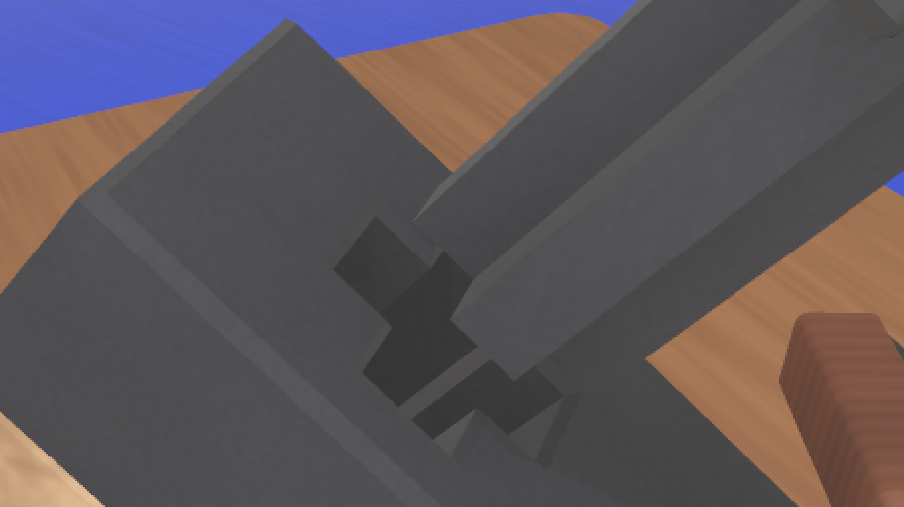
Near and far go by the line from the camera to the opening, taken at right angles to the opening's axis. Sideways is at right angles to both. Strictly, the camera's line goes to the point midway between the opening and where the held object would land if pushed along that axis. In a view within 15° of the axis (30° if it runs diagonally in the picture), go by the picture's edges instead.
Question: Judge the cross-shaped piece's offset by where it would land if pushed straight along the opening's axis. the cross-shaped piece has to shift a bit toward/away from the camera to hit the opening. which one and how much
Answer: toward, 0.9 mm

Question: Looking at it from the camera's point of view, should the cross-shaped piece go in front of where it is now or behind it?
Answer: front

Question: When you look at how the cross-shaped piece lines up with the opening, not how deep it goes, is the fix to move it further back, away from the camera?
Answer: No

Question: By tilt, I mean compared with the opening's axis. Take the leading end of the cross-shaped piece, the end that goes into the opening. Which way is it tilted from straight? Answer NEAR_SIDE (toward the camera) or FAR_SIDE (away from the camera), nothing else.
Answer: NEAR_SIDE

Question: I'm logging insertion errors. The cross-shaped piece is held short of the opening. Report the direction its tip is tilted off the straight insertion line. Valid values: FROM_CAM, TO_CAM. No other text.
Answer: TO_CAM

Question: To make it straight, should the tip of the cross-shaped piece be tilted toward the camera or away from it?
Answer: The tip should be tilted 5° away from the camera.
